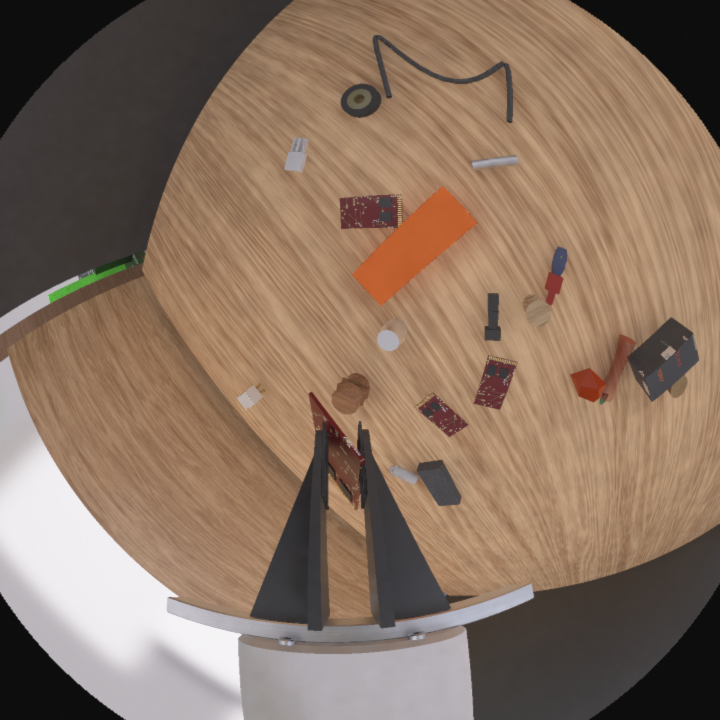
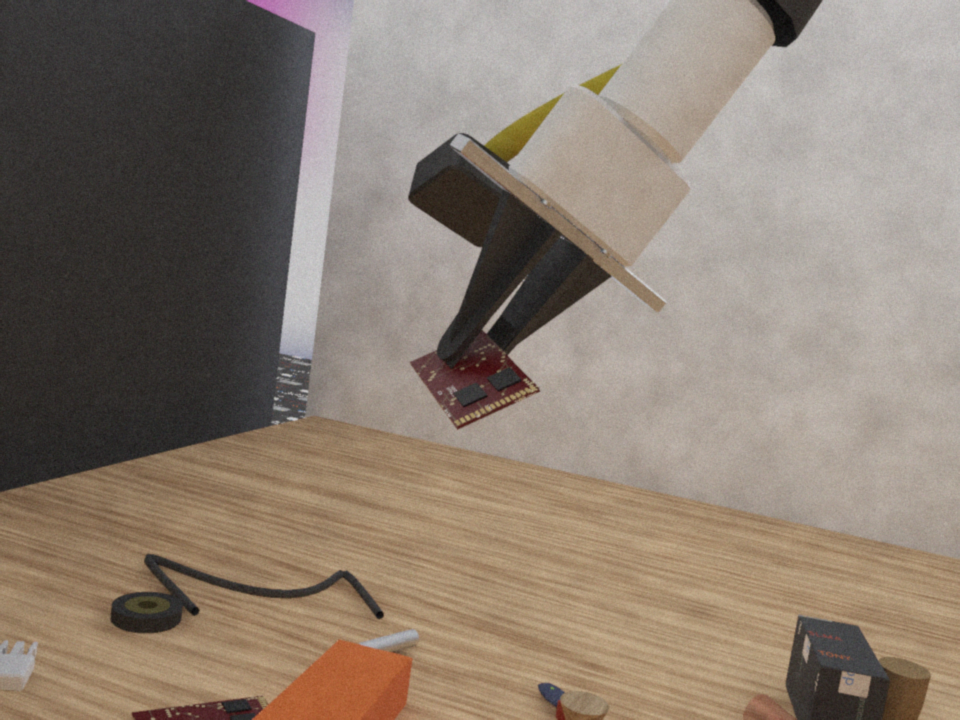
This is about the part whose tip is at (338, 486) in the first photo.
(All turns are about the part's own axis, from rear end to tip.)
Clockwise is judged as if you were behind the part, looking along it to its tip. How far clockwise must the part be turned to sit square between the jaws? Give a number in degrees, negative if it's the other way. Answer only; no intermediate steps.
32

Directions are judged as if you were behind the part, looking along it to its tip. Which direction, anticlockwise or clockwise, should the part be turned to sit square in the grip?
Clockwise

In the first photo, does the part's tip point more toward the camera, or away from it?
Away
